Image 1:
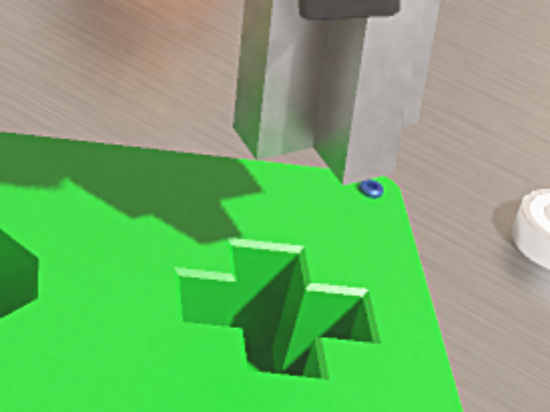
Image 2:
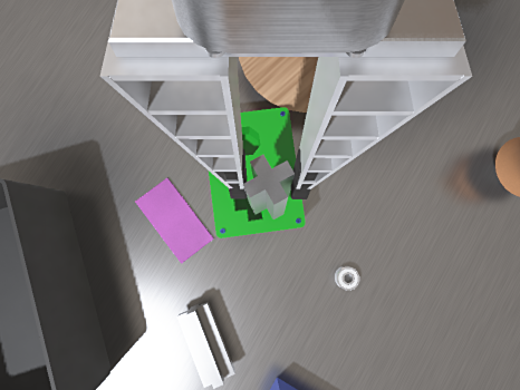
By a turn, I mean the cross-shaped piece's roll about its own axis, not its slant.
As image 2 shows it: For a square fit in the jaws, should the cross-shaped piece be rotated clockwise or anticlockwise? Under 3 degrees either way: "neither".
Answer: clockwise
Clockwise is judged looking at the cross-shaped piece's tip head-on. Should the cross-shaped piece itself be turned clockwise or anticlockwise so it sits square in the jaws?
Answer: anticlockwise
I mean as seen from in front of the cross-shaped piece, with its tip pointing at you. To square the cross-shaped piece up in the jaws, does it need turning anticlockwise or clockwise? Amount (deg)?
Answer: 28.6 degrees anticlockwise
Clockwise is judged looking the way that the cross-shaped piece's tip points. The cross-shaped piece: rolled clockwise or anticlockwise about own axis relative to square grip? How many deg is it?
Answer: 28.6 degrees anticlockwise
